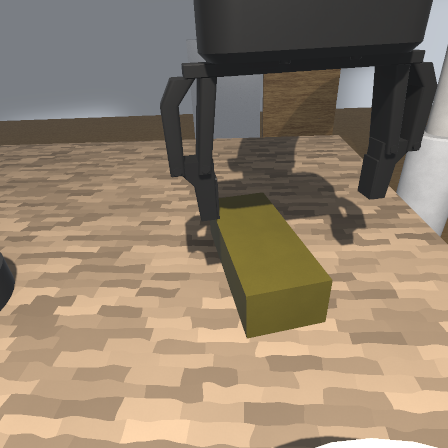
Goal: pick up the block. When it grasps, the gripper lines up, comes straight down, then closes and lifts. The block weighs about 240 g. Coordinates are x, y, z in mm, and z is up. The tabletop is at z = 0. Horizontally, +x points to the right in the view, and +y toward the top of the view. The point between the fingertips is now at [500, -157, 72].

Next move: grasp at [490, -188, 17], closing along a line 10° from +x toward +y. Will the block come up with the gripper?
Yes
